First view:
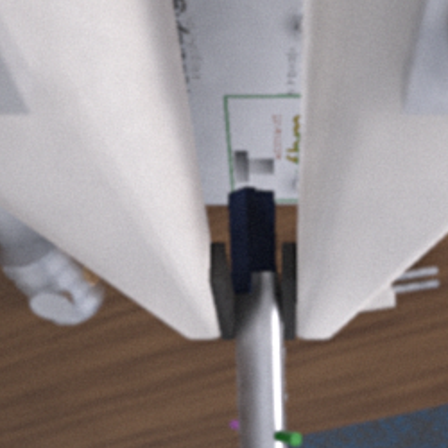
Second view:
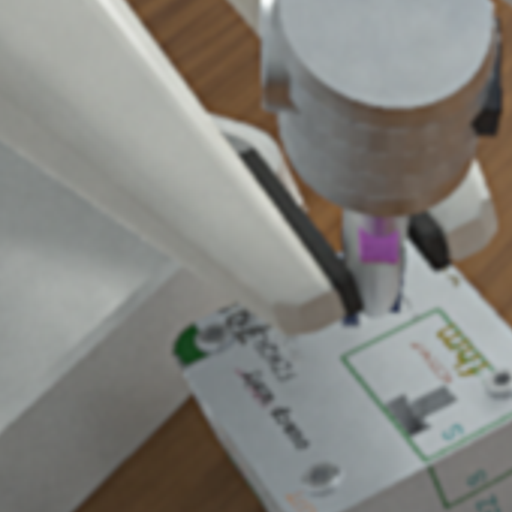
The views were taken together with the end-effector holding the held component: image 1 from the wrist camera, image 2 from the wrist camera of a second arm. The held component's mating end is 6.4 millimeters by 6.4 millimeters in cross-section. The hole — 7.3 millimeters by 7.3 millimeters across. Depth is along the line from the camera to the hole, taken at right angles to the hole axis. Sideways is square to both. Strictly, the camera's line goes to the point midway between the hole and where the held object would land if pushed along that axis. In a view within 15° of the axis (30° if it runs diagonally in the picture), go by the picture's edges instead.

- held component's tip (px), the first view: (253, 190)
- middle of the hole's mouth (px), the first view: (253, 166)
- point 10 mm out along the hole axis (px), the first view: (253, 210)
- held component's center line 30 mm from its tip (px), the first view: (259, 376)
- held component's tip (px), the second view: (370, 301)
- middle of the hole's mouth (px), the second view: (424, 406)
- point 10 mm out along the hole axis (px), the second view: (400, 349)
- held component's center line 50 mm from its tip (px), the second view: (380, 132)
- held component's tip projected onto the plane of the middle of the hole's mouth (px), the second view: (401, 374)
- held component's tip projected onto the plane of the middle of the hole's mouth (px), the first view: (254, 134)

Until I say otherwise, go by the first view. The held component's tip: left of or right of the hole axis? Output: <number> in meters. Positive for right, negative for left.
0.0001

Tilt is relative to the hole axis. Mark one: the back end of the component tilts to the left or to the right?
right

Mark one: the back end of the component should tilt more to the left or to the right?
left

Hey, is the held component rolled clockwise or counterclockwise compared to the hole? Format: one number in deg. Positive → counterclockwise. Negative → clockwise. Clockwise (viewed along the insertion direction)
-29

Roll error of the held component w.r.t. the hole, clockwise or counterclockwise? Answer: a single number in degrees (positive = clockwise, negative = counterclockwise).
29

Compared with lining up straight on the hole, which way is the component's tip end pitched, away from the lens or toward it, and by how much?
Toward the lens, 34°

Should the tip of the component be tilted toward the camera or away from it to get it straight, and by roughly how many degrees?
Away from the camera, 34°

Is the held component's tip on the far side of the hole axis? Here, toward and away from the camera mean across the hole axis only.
no

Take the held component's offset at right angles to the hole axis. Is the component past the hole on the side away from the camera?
No

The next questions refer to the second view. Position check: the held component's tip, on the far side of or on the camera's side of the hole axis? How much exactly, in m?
far side, 0.0069 m

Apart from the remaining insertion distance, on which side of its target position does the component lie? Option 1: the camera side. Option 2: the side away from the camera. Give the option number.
2
